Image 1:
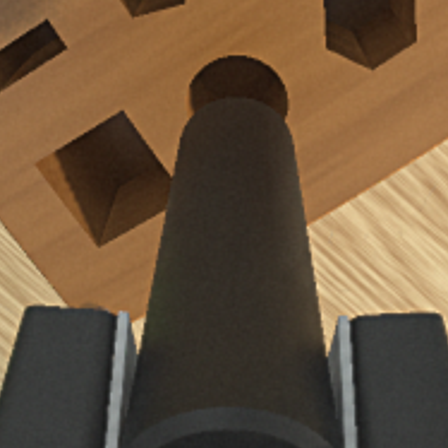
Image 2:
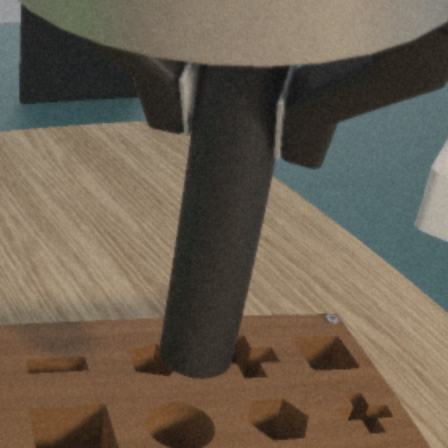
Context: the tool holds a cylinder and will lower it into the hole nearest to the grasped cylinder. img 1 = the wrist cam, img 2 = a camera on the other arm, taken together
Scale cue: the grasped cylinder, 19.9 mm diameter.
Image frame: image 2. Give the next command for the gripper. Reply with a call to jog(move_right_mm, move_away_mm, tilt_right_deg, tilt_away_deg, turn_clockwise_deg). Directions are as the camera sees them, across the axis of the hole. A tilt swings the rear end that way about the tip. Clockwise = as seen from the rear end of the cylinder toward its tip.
jog(-0.1, 0.0, 0, 0, 0)
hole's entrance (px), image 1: (237, 104)
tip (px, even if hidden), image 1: (236, 148)
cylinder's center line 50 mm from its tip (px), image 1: (233, 298)
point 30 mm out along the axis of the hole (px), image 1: (235, 161)
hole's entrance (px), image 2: (180, 425)
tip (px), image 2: (194, 358)
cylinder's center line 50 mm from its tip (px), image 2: (226, 188)
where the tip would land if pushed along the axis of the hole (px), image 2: (180, 425)
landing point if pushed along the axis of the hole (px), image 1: (237, 104)
